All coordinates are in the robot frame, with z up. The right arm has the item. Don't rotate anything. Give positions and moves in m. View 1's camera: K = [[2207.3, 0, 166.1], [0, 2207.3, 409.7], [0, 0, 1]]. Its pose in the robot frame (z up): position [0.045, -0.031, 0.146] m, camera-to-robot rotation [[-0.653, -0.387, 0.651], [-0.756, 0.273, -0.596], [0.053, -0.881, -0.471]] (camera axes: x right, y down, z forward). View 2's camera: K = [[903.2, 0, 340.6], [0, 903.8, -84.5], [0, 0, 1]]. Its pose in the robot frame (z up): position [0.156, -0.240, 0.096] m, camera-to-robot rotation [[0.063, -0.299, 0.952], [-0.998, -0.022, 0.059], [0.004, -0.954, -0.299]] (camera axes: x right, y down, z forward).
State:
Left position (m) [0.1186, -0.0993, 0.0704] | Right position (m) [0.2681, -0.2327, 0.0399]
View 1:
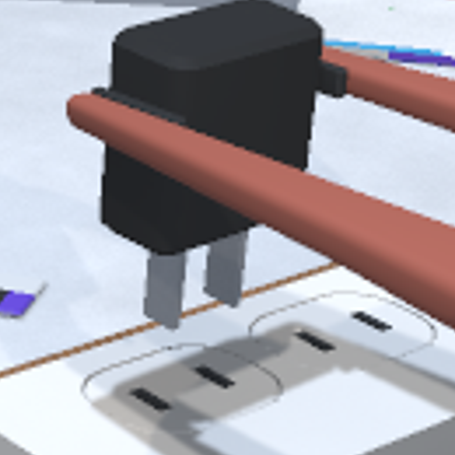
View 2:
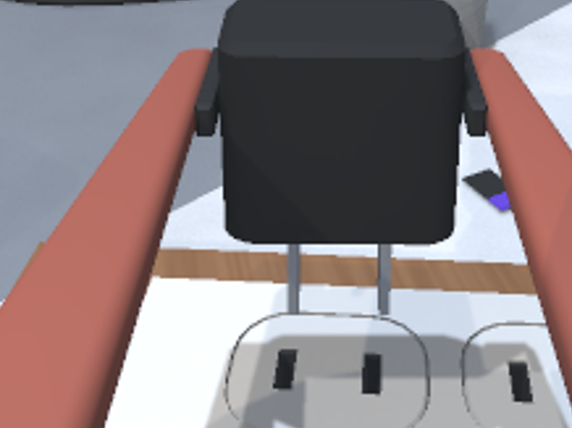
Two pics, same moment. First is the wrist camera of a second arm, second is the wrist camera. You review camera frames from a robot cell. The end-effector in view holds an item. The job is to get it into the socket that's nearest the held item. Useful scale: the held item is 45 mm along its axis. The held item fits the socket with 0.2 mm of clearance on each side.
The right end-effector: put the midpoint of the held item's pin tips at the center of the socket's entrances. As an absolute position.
[0.2675, -0.2313, 0.0278]
